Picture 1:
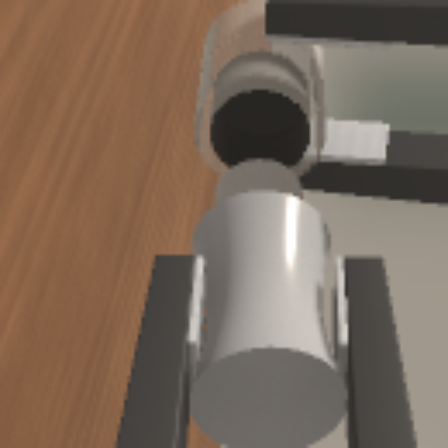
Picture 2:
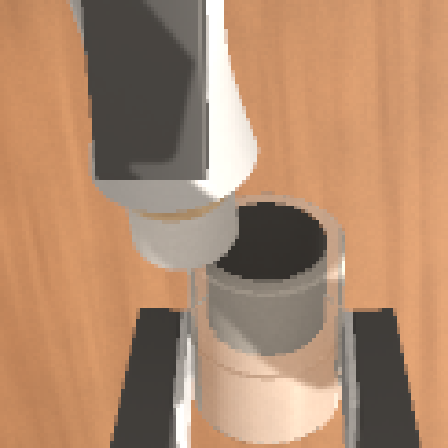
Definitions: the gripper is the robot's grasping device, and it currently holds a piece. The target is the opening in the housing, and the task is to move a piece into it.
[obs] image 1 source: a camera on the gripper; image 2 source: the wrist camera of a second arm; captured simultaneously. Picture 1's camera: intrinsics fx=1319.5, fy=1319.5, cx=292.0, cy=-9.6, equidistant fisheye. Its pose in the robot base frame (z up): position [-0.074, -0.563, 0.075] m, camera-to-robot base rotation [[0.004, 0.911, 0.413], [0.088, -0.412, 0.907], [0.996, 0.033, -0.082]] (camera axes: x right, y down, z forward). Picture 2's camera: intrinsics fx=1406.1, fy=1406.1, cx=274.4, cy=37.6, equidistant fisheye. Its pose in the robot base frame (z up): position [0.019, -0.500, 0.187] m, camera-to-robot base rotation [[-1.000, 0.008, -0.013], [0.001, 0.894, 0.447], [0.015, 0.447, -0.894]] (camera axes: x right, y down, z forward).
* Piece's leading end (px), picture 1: [258, 192]
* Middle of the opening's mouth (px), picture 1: [260, 134]
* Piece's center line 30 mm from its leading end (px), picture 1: [265, 343]
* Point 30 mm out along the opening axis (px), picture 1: [256, 265]
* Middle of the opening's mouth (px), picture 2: [266, 240]
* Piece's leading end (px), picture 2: [186, 234]
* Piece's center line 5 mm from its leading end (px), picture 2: [180, 201]
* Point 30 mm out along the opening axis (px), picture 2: [265, 11]
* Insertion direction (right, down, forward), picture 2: [0.00, 0.85, 0.53]
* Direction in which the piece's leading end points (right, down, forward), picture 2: [0.08, 0.82, 0.56]
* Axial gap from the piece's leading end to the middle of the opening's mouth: 0.7 mm
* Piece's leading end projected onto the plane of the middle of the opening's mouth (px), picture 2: [186, 239]
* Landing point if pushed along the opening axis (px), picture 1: [259, 189]
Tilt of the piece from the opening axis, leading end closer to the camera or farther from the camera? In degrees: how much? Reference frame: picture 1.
Closer, 5°
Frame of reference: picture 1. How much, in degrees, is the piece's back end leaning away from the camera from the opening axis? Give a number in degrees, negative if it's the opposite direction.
+5
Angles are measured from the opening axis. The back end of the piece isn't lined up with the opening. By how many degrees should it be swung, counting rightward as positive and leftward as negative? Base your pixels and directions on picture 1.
-3°
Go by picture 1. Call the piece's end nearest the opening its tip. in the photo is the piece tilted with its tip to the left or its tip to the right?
left
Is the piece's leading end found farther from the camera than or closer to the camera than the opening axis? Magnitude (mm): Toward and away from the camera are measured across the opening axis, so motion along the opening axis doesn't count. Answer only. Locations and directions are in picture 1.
Farther, 9.0 mm
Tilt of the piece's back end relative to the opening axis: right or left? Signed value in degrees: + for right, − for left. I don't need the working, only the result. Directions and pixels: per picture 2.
-5
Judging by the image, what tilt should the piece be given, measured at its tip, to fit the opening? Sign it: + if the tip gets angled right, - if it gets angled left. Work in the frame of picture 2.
-5°
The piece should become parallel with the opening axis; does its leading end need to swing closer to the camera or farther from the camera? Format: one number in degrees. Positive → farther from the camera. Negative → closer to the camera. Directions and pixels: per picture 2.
-2
